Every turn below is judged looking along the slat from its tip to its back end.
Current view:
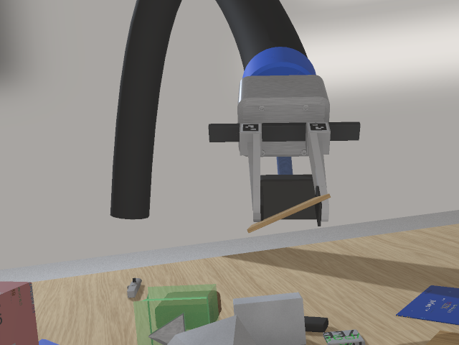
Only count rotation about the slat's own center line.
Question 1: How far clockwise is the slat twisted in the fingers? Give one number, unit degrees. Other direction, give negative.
-23
